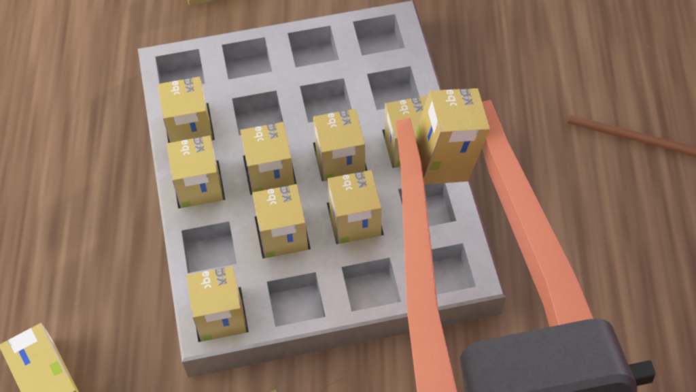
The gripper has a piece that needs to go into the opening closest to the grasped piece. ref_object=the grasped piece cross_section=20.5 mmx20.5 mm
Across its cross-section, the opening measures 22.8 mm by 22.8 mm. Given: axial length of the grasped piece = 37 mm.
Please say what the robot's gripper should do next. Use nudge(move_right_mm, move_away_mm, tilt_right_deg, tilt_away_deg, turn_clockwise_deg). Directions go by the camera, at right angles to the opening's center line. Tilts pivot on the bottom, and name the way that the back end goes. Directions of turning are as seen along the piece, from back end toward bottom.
nudge(-3.7, 10.0, -9, -4, -2)
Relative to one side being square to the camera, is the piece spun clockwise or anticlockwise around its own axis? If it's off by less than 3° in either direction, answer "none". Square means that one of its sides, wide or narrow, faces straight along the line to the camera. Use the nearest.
anticlockwise
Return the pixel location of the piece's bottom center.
[439, 163]
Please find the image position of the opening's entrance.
[426, 204]
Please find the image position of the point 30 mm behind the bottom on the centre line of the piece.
[455, 120]
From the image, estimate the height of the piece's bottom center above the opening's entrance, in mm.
53.8 mm
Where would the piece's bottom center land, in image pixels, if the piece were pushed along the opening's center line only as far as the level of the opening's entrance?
[433, 224]
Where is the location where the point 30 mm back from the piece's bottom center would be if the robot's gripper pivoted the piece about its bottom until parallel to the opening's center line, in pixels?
[443, 123]
